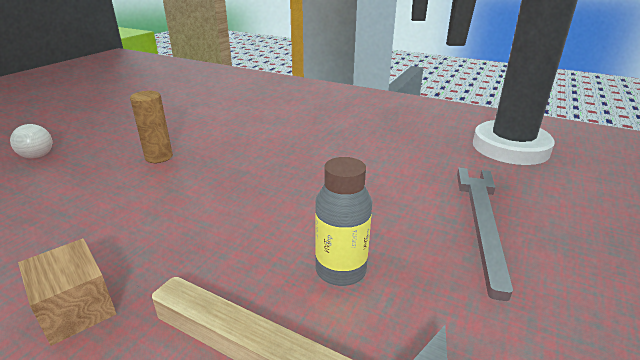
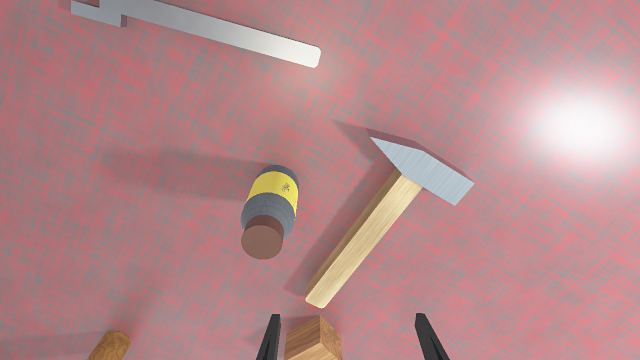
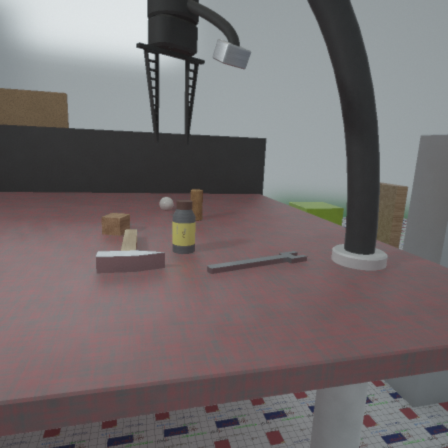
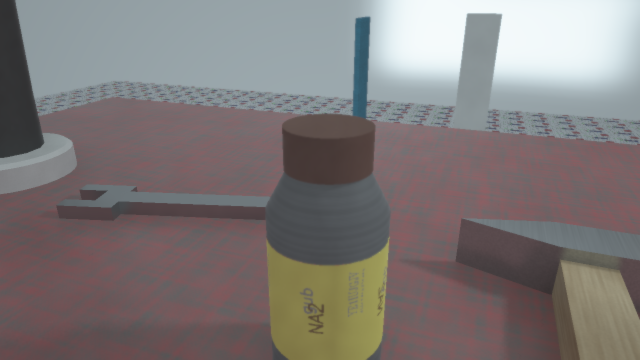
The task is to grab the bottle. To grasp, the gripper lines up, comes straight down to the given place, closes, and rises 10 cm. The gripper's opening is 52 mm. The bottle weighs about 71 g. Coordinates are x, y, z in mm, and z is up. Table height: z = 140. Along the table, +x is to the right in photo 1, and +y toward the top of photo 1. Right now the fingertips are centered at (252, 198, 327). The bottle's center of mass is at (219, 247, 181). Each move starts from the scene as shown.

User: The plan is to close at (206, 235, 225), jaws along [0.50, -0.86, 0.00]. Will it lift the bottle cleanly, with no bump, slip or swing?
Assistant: No.

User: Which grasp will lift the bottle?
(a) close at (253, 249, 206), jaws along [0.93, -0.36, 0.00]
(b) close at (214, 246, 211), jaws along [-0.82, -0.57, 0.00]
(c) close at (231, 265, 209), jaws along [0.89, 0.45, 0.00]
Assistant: (b)

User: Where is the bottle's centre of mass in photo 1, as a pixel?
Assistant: (342, 226)

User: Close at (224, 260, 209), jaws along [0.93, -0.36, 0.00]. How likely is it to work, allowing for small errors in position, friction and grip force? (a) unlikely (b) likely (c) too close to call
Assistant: a

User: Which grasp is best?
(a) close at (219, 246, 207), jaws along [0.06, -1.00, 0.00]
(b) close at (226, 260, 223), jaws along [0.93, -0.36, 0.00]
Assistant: (a)

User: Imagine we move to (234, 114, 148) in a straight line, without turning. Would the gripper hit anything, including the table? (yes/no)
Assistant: yes

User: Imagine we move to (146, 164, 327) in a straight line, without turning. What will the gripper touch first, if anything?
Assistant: Nothing

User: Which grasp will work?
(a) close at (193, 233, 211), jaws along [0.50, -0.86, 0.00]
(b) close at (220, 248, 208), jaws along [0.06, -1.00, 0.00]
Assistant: (b)

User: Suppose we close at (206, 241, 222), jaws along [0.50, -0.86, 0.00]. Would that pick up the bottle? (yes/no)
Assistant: no

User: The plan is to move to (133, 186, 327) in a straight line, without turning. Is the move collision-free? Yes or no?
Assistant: Yes

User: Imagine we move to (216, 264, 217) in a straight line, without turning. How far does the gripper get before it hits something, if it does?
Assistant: About 125 mm

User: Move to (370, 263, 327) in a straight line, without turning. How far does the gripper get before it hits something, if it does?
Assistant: All the way

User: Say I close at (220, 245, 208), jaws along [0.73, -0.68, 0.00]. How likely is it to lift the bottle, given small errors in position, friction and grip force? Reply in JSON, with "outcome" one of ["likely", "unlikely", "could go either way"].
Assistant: {"outcome": "likely"}
